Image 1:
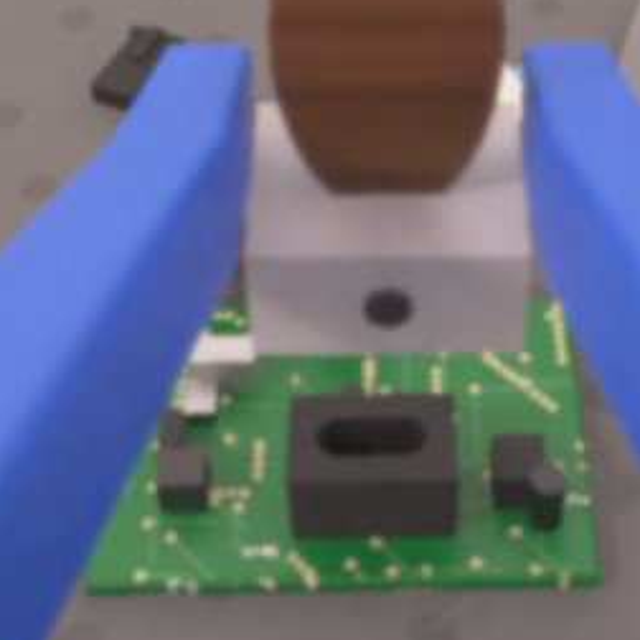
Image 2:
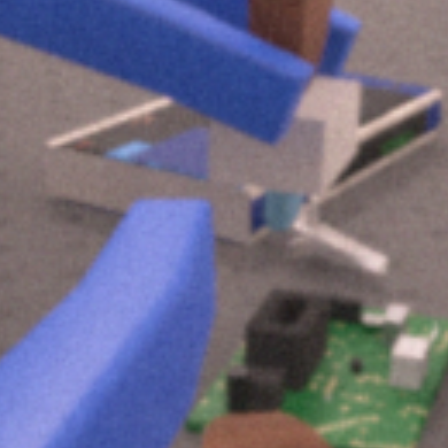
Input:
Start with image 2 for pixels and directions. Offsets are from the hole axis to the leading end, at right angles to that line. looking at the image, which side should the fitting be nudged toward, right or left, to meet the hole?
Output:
right
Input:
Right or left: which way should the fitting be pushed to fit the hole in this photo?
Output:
It should be pushed to the right.
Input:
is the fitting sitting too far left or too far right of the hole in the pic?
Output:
too far left
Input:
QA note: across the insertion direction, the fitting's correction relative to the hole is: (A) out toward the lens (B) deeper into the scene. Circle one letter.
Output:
B
